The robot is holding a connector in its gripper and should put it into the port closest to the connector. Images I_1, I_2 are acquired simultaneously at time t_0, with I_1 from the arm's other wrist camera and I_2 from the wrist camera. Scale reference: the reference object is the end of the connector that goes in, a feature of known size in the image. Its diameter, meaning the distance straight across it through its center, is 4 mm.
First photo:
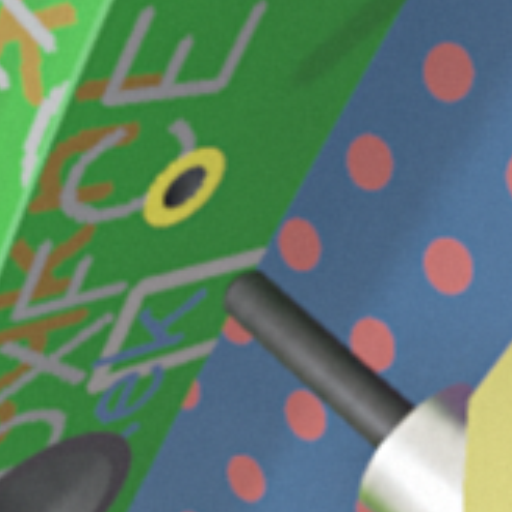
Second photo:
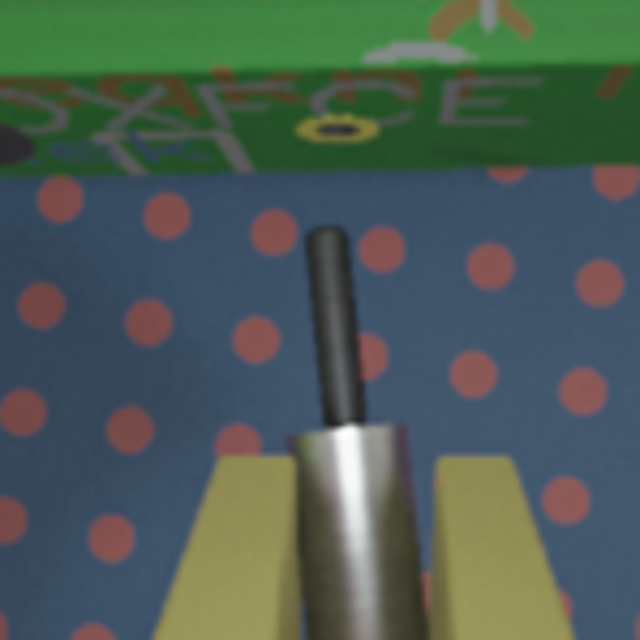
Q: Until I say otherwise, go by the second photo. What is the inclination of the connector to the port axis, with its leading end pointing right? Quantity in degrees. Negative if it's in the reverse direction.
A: -5.2
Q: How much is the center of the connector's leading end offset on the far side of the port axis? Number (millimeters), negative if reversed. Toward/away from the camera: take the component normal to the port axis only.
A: -2.0
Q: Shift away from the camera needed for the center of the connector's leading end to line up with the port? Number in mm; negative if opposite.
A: +2.0
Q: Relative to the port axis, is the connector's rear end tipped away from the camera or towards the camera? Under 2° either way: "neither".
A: neither
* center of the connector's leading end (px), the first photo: x=238, y=286
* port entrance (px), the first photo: x=184, y=187
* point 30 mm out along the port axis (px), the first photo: x=456, y=467
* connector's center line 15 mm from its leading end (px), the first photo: x=384, y=418
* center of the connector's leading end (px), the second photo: x=325, y=229
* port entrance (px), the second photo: x=338, y=130
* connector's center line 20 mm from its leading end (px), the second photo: x=348, y=452
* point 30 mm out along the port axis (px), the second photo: x=341, y=456
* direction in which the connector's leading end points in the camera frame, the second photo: [-0.10, -0.99, 0.04]
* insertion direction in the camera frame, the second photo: [-0.01, -1.00, 0.04]
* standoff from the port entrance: 9.6 mm
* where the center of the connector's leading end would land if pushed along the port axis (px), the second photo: x=324, y=123
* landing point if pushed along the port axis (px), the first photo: x=159, y=202
